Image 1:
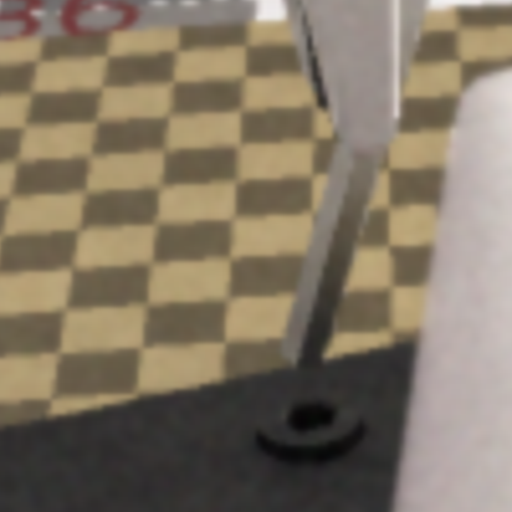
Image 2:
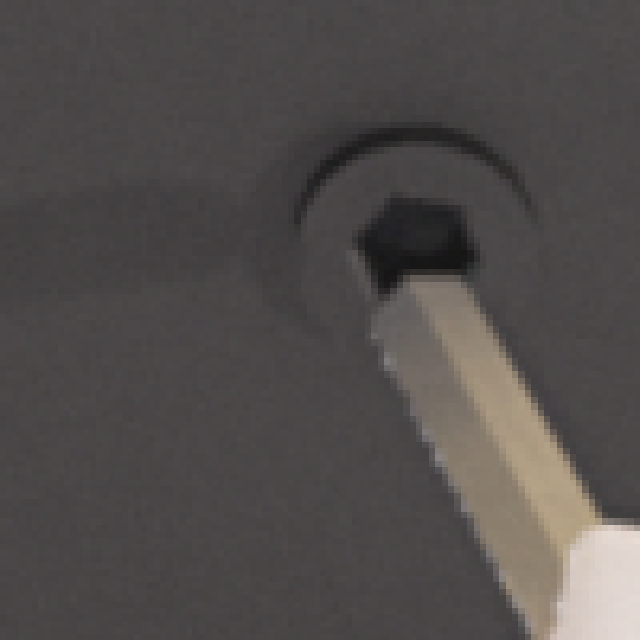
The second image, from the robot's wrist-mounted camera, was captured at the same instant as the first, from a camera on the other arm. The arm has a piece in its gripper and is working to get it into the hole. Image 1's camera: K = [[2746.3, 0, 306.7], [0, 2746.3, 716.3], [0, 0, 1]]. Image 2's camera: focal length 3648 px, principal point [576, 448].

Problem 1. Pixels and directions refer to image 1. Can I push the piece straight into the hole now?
No. Tilt the piece's rear end 18 degrees left and 3 degrees to the far side, pivoting on its tip. Then guide it straight in.
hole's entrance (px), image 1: [309, 415]
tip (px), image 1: [302, 356]
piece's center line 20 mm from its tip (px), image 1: [345, 204]
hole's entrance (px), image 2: [416, 256]
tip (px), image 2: [421, 318]
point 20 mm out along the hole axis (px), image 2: [430, 437]
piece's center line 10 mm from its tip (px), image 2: [487, 436]
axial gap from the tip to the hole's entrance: 7.7 mm
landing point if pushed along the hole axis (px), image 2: [416, 252]
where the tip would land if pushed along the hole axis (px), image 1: [308, 414]
